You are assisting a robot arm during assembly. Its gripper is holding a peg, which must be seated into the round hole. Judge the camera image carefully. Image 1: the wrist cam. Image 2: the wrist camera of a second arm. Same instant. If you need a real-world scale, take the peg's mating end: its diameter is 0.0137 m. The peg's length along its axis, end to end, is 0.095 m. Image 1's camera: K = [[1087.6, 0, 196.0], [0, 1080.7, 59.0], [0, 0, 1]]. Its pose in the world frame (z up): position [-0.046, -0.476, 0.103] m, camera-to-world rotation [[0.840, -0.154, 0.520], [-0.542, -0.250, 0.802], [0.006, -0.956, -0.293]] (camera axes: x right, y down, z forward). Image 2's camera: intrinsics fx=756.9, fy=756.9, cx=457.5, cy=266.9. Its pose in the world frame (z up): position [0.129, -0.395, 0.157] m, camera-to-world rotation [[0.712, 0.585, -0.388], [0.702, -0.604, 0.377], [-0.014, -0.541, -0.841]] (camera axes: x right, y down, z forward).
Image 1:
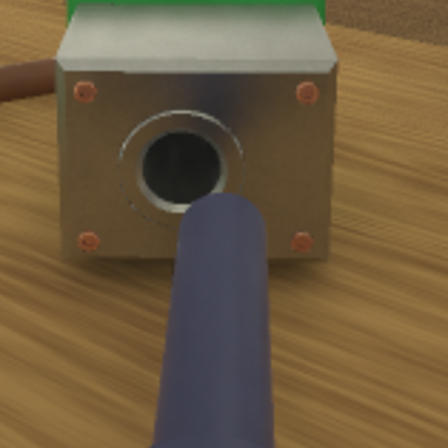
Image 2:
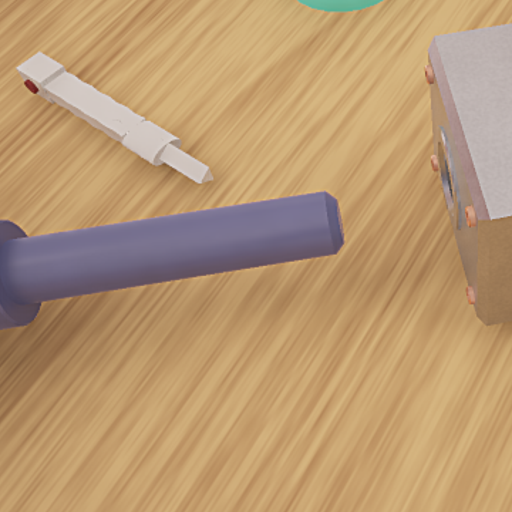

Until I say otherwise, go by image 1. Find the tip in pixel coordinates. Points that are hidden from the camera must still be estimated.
[222, 226]

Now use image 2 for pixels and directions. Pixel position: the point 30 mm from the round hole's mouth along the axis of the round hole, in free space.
[311, 203]

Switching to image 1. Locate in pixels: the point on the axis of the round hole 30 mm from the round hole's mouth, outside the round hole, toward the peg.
[179, 247]

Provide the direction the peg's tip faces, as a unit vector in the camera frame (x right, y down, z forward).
[0.04, -0.30, 0.95]

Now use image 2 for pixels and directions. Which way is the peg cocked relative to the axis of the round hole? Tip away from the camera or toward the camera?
Toward

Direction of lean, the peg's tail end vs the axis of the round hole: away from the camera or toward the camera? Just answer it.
Away

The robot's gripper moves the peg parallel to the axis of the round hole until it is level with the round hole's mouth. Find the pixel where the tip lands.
[452, 200]

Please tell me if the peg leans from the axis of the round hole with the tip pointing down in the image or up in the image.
Down

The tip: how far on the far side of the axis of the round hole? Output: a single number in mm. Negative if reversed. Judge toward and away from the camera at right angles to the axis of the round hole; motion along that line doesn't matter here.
-4.9

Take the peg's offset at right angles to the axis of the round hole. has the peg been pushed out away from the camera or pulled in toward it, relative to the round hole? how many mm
pulled in toward the camera, 4.9 mm

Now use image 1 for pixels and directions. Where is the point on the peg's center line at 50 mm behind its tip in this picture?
[214, 420]

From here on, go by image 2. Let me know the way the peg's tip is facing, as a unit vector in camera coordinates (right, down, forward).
[0.98, -0.16, 0.07]

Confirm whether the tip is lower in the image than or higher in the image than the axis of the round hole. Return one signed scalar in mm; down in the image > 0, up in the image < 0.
+4.9

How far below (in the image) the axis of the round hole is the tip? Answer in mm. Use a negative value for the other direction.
+4.9

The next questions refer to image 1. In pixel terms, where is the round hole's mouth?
[181, 171]

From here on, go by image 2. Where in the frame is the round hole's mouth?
[445, 178]

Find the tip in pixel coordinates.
[340, 221]

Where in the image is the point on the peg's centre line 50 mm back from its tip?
[101, 259]

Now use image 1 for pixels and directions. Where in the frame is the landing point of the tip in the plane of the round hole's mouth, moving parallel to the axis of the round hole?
[219, 167]
